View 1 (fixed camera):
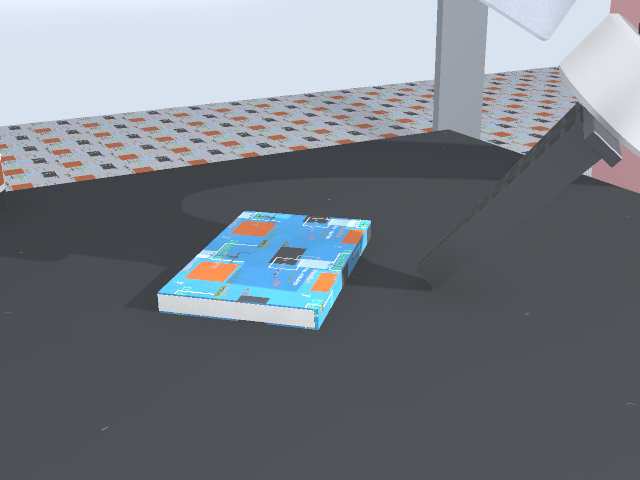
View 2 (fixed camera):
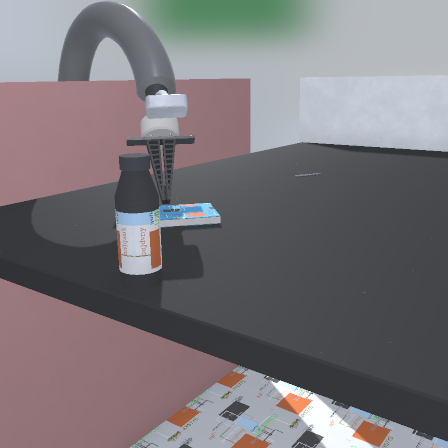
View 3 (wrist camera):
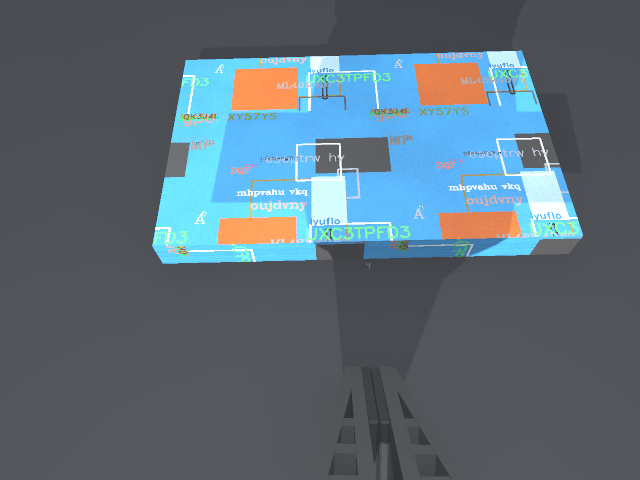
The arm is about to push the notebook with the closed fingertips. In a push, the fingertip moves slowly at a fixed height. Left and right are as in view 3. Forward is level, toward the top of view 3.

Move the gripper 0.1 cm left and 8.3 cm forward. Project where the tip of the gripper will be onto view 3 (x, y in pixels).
[356, 157]

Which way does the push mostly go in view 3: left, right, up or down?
up

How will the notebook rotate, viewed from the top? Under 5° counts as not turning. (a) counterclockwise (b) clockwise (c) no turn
c
